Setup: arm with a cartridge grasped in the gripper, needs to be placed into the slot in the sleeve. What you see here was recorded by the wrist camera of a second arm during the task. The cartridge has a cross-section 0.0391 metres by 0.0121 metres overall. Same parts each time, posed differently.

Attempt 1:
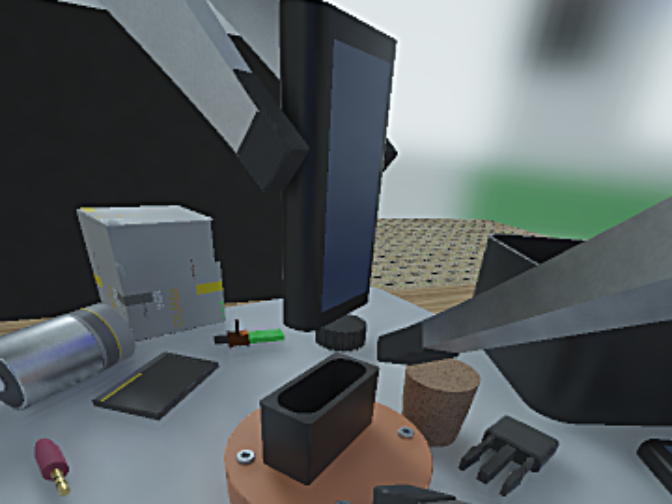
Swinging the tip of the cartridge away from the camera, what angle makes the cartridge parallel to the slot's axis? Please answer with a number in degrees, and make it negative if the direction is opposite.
0
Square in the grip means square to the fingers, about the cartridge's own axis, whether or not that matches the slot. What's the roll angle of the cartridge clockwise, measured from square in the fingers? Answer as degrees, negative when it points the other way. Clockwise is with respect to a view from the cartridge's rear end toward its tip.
0
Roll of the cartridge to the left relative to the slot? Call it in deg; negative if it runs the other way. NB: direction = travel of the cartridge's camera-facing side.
0
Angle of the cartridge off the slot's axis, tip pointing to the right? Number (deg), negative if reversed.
0
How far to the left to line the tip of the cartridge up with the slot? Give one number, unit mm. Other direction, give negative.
0.0
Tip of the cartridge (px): (329, 311)
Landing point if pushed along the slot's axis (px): (325, 382)

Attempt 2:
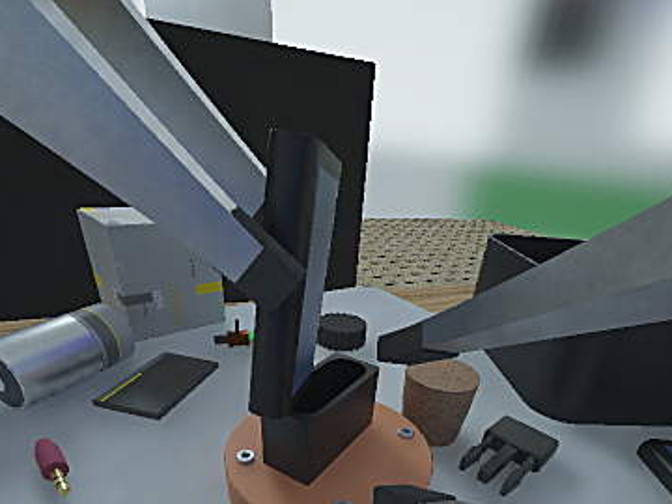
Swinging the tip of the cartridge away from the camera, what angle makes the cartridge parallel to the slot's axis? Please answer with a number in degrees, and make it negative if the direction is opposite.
9
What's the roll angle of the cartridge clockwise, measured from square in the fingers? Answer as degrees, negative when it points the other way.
7
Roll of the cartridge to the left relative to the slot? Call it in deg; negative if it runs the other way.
-22
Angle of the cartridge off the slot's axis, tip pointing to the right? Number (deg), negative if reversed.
-6
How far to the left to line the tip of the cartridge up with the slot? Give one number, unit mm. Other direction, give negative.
-14.4
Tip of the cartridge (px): (283, 393)
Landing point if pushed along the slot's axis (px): (283, 402)

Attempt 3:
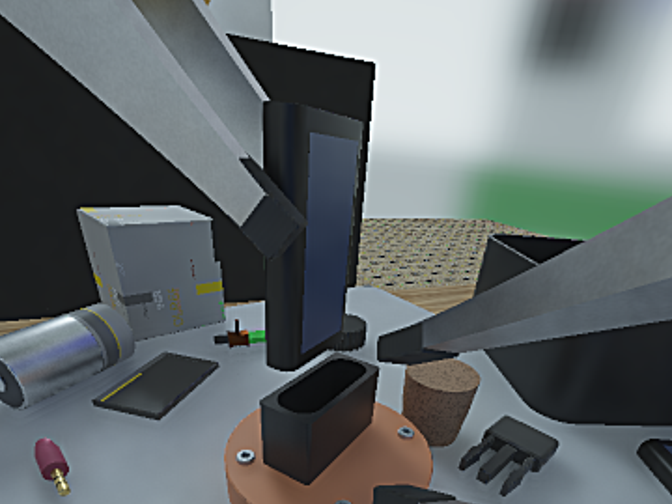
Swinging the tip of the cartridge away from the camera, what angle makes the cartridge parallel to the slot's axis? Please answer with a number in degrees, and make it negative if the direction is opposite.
2
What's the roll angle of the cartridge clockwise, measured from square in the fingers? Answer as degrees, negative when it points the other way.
13
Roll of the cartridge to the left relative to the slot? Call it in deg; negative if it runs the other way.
-4
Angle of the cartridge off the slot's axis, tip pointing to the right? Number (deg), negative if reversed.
-1
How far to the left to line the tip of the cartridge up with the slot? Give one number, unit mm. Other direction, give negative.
-7.0
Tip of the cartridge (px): (307, 349)
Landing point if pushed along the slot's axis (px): (306, 375)

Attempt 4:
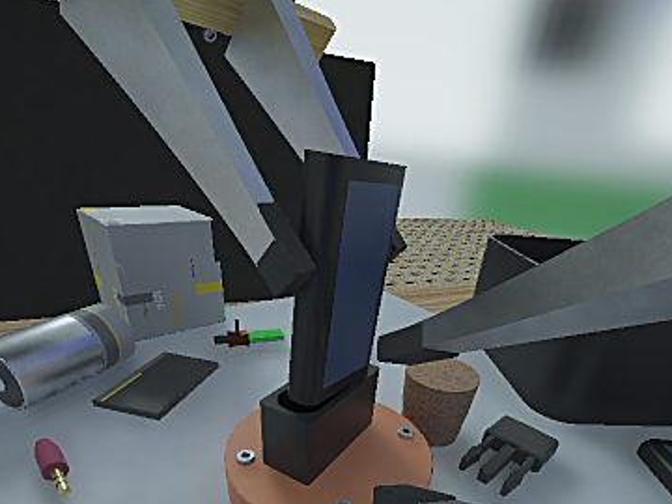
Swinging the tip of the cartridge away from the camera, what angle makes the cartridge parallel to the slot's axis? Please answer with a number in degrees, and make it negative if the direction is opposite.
2
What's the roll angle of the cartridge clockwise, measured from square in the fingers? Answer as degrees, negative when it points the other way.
-3
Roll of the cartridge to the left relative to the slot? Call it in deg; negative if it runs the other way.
3
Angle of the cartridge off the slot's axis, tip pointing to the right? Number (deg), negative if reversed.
-4
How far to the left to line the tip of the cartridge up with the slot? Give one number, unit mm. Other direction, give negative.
2.0
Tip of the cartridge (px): (330, 382)
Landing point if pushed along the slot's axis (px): (330, 386)
